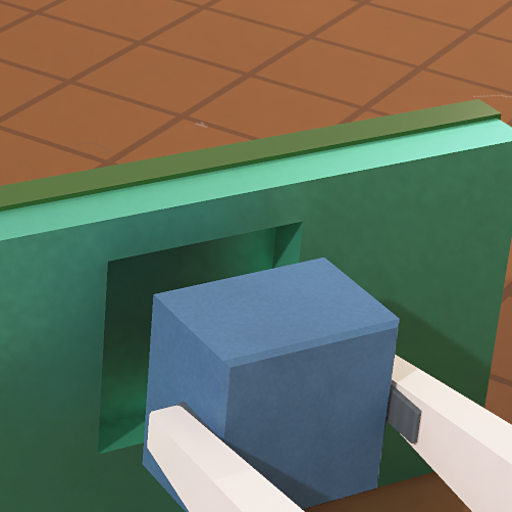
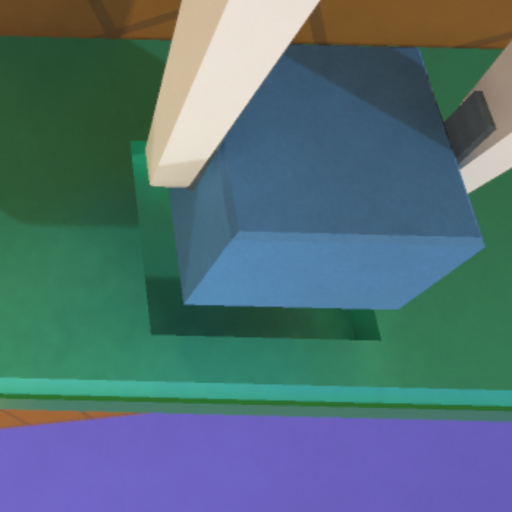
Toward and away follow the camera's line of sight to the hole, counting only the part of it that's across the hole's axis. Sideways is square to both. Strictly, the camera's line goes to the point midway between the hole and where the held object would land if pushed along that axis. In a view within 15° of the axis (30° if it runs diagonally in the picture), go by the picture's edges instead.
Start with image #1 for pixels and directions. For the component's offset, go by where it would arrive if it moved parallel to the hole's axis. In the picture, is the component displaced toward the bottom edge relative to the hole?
No
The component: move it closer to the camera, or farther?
Farther
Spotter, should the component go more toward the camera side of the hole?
No
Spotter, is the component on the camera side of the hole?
Yes
